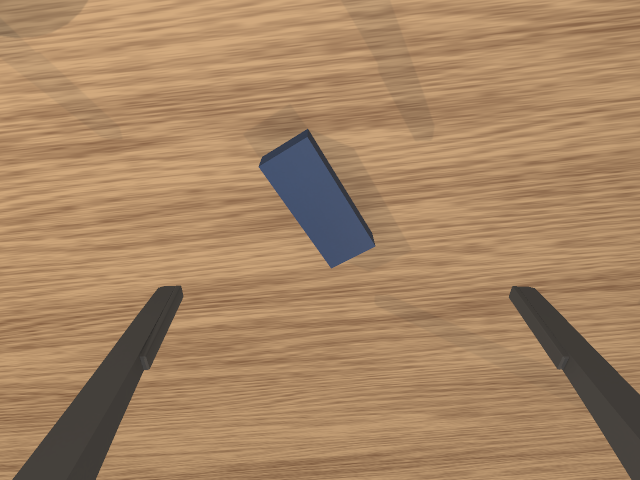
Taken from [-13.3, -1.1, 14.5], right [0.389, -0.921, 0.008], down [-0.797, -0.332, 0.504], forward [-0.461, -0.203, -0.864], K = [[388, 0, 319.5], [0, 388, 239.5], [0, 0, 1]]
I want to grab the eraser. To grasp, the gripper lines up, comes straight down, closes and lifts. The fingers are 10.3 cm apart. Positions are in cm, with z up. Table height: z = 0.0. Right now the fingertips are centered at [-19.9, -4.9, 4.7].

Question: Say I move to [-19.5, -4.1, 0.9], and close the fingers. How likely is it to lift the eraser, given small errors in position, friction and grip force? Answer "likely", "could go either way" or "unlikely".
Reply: could go either way

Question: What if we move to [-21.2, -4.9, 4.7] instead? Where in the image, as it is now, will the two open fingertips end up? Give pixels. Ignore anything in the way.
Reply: [173, 320] and [485, 320]

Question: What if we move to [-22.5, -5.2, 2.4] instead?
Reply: [193, 305] and [450, 306]

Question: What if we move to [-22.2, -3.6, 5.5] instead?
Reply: [116, 347] and [440, 347]

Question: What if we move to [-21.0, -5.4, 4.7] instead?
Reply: [189, 321] and [500, 321]

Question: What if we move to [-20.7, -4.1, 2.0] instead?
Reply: [177, 257] and [447, 258]
